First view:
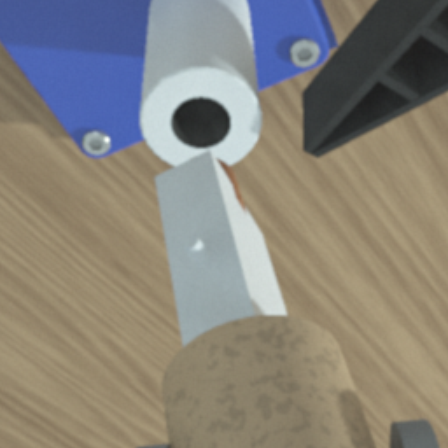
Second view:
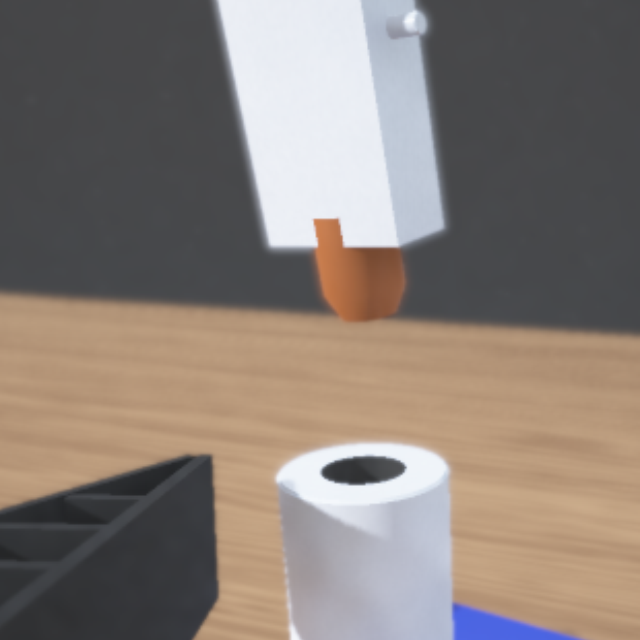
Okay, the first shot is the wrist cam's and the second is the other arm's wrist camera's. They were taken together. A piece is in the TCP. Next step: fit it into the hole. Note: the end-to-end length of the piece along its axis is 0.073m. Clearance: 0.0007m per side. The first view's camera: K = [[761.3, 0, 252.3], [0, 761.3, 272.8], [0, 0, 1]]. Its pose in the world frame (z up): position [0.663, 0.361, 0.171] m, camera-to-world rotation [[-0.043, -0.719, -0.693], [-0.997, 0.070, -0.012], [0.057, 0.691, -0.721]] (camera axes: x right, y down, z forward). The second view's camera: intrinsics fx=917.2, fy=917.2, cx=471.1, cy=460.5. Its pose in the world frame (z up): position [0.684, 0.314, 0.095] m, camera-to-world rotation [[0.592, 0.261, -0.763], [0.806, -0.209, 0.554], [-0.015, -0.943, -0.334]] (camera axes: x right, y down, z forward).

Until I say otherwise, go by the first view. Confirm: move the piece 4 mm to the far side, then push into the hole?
Not yet. Swing the piece's back end 8° left, pivoting on its tip. Then make that move, and slide it straight in.
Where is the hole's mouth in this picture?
[201, 123]
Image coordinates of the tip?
[202, 172]
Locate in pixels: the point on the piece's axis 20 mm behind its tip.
[223, 258]
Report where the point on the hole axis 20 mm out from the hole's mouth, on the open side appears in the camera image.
[202, 193]
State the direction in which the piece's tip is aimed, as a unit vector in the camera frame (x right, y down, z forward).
[-0.19, -0.67, 0.71]
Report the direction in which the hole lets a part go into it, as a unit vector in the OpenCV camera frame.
[-0.06, -0.69, 0.72]
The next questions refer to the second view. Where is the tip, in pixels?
[369, 314]
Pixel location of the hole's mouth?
[363, 469]
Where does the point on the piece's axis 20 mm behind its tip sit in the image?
[337, 129]
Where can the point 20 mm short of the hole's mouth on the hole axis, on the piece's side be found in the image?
[354, 309]
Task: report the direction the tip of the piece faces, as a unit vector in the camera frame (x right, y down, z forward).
[0.12, 0.91, 0.41]
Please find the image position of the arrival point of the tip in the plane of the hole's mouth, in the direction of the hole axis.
[377, 479]
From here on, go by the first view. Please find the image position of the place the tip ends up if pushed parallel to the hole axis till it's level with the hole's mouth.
[201, 102]
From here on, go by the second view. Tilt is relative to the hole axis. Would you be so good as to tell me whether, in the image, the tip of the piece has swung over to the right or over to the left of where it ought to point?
It has swung 7° over to the right.
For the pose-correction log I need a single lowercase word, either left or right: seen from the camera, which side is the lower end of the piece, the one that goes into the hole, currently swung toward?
right
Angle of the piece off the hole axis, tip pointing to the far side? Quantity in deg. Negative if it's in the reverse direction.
4
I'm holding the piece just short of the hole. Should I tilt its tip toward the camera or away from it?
Toward the camera.
